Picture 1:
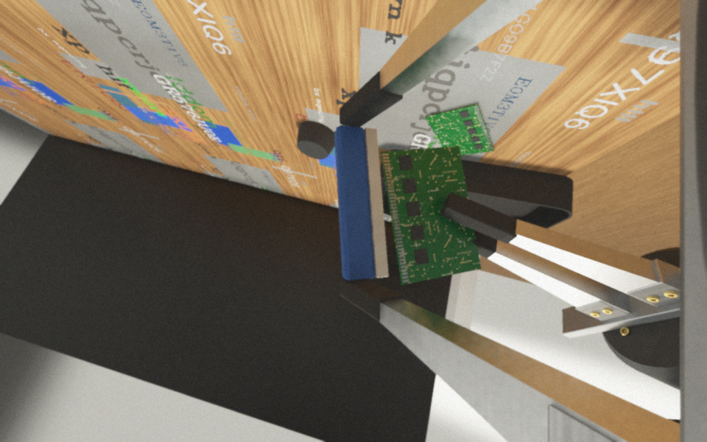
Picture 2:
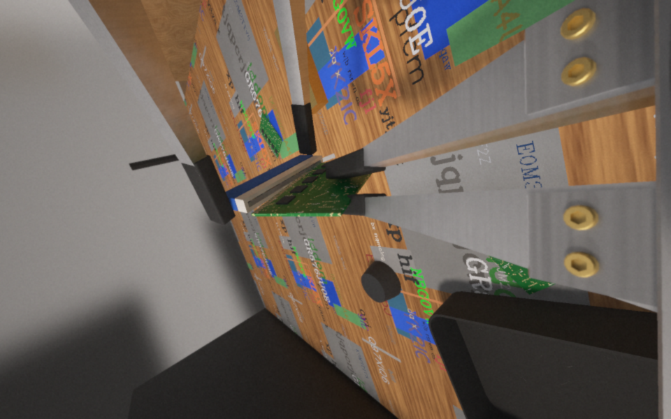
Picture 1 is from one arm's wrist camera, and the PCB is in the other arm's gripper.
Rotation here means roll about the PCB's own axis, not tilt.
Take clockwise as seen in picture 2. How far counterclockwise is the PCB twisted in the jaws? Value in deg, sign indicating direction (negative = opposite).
+27
